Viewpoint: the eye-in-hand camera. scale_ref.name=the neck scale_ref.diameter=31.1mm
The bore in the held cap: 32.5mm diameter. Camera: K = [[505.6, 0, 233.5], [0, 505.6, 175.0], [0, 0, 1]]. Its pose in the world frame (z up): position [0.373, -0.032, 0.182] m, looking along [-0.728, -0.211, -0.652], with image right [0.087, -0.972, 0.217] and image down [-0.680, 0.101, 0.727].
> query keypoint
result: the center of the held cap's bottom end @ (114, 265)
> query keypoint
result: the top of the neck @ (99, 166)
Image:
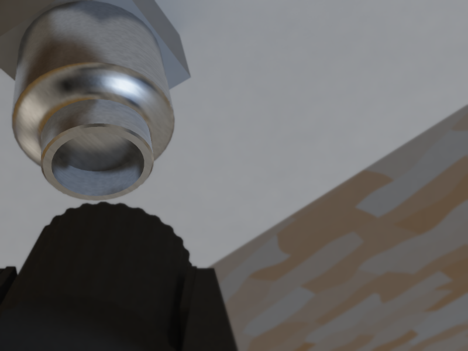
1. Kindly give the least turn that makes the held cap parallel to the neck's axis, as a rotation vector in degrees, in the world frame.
[14, -16, 0]
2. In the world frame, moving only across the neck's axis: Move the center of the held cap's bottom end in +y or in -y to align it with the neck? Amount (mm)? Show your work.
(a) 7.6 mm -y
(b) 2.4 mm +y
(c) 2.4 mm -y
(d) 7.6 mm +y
Move right ≈ -2.2 mm, along [-0.05, -1.00, 0.00]
Move away from the camera ≈ 4.4 mm, along [-1.00, 0.05, 0.00]
y: -2.2 × -1.0 + 4.4 × 0.05 = 2.4 mm
Final answer: b
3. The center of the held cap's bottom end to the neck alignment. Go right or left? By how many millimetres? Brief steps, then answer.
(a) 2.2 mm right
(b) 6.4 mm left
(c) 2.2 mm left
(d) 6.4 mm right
Leading end at (114, 265), neck at (99, 166)
Gap along the axis ≈ 36.7 mm
Pushed straight on, it lands at (106, 154)
Its miss has a component of 8.1 px right
Scale that way ≈ 3.67 px/mm
Offset = 8.1 / 3.67 = 2.2 mm
Final answer: c
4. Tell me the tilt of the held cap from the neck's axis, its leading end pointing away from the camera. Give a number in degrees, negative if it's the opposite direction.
15
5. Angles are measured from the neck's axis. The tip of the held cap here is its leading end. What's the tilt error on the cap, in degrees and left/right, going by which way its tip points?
15° right
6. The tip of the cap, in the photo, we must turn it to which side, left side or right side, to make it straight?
left
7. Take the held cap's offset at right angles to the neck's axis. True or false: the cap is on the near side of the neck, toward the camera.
True
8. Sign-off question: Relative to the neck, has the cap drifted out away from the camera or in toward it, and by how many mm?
In toward the camera, 4.4 mm
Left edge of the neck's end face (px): (43, 169)
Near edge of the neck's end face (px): (96, 126)
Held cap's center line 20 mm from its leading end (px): (92, 333)
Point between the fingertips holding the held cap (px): (104, 286)
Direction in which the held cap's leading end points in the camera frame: [0.01, -0.52, 0.86]
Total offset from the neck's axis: 4.9 mm
